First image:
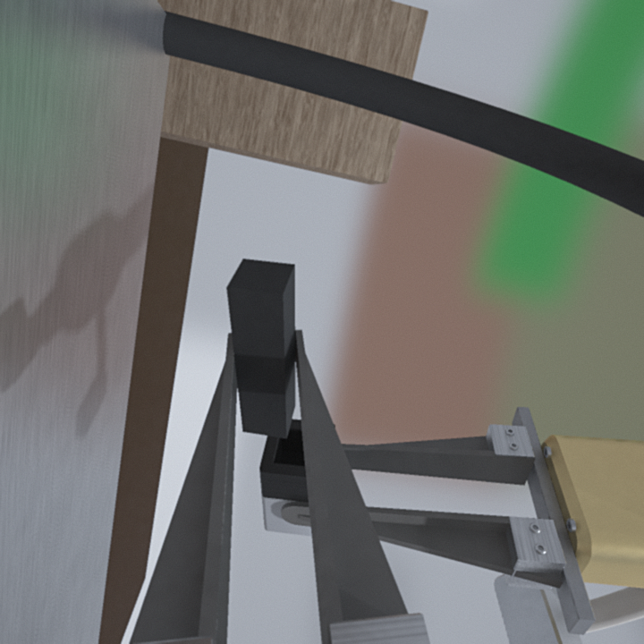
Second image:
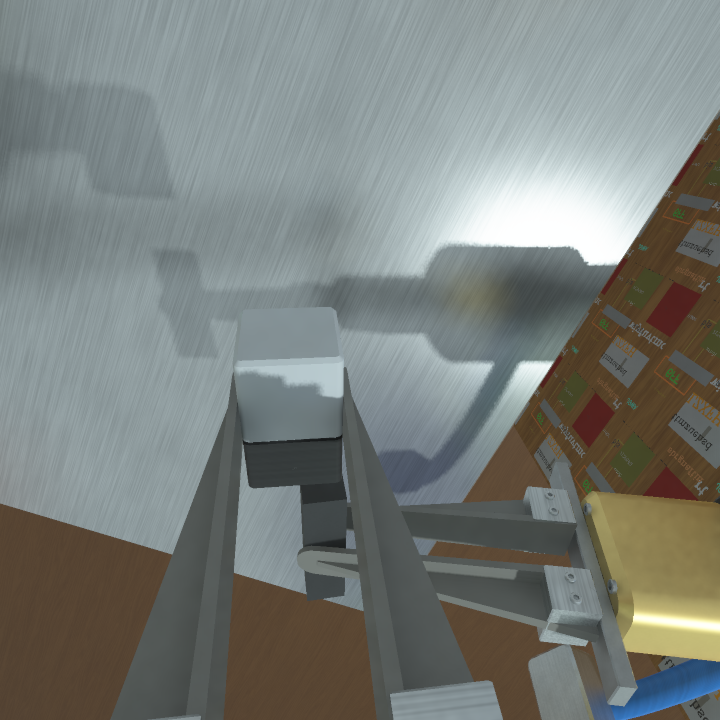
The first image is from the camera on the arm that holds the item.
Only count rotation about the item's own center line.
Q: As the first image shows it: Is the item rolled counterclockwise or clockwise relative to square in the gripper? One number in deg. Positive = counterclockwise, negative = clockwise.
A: -15.3
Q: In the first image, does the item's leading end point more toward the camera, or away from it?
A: Away
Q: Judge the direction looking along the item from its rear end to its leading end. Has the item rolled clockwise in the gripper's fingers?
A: Yes
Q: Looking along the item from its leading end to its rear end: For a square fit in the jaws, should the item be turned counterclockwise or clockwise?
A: Clockwise
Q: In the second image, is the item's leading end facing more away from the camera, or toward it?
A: Toward
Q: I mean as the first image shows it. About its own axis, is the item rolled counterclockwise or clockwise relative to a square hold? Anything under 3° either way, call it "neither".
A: Clockwise
